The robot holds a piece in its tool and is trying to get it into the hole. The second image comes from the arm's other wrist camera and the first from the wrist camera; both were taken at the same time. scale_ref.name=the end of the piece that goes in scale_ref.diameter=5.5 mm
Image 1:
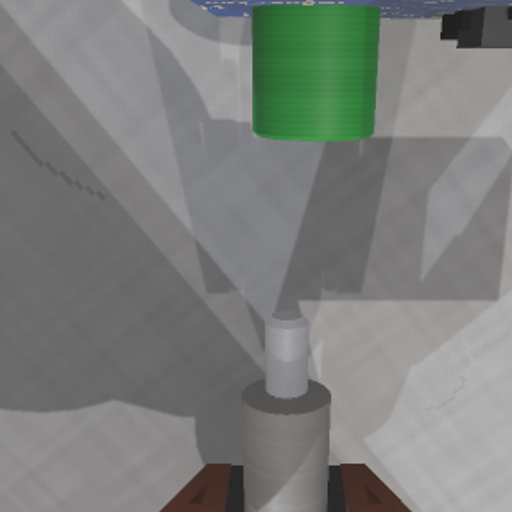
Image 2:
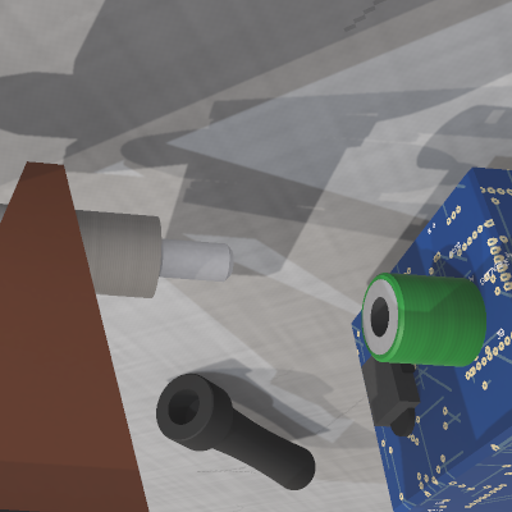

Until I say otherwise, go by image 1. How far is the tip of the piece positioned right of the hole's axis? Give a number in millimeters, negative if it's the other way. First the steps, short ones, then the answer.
Tip at x=287, y=315, hole at x=313, y=135
Gap along the axis ≈ 22.0 mm
Pushed straight in, it lands at x=288, y=130
Its miss has a component of 24.4 px left
Scale that way ≈ 9.15 px/mm
Offset = 24.4 / 9.15 = 2.7 mm
Answer: -2.7
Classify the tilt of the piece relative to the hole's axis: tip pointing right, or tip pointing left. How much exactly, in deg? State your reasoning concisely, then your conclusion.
Tip at x=287, y=315
20 mm back along its center line: x=286, y=454
If it were straight, that would be at x=285, y=455
The difference has a component of 0.4 px right
At about 7.35 px/mm, that's 0.4 / 7.35 = 0.1 mm
Its back end leans asin(0.1 / 20) = 0° that way
Answer: 0 degrees
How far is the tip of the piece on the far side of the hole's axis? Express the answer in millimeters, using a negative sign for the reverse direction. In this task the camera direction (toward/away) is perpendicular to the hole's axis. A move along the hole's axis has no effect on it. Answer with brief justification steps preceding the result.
Image 1: tip at x=287, y=315, hole at x=313, y=135
Image 2: tip at x=230, y=263, hole at x=379, y=316
Let g be the gap along the axis, d the offset away from image 1's camera, and s the offset to the right in image 1
s ≈ -2.7 mm
In image 1 it looks 21.3 mm out along the axis: 1.0 g - 0.09 d = 21.3
In image 2 it looks -6.3 mm across the axis (down is positive): -0.84 d + 0.55 s = -6.3
Solving: g = 21.8 mm, d = 5.7 mm
Answer: 5.7
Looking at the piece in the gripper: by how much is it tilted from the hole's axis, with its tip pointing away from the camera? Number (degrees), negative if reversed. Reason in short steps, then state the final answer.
Tip at x=287, y=315
20 mm back along its center line: x=286, y=454
If it were straight, that would be at x=285, y=455
The difference has a component of 0.9 px farther from the camera
At about 3.63 px/mm, that's 0.9 / 3.63 = 0.2 mm
Its back end leans asin(0.2 / 20) = 1° that way, so its tip points closer to the camera
Answer: -1
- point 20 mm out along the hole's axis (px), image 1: x=309, y=315
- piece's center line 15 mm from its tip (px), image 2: x=126, y=255
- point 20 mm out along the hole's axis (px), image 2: x=243, y=308
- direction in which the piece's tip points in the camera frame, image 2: [0.99, 0.08, 0.07]
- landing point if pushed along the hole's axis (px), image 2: x=378, y=273
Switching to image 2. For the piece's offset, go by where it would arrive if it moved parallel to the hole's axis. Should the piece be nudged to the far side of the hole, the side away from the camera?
No
